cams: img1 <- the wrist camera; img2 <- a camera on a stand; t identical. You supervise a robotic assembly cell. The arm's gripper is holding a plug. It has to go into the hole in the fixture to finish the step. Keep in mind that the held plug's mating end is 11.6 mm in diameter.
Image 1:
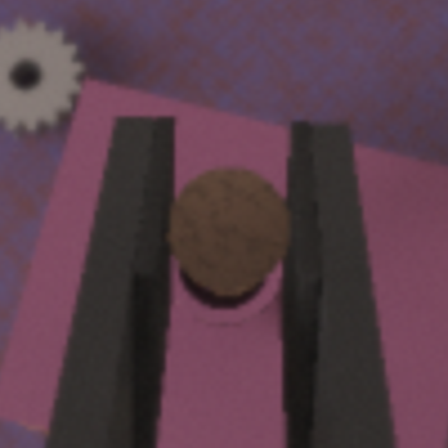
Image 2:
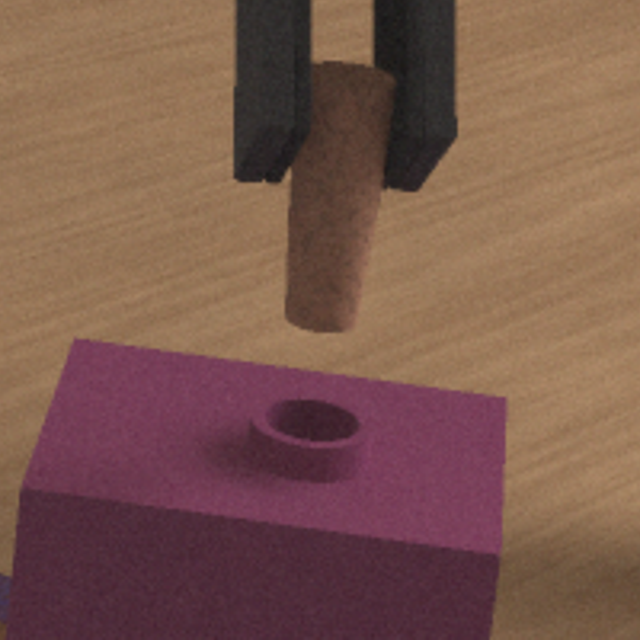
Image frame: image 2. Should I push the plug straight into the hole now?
Yes. It's lined up and straight, so guide it straight in.
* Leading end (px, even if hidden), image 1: [227, 252]
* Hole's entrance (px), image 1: [223, 262]
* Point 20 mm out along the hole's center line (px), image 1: [224, 247]
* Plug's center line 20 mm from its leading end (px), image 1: [228, 238]
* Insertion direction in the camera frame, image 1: [-0.03, 0.28, 0.96]
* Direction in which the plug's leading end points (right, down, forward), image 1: [-0.03, 0.26, 0.97]
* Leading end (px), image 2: [320, 319]
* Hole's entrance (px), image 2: [311, 420]
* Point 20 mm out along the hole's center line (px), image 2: [329, 274]
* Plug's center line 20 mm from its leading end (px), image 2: [337, 170]
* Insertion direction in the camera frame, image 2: [-0.11, 0.97, 0.21]
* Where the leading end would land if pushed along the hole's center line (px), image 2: [308, 419]
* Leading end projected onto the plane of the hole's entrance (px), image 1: [226, 262]
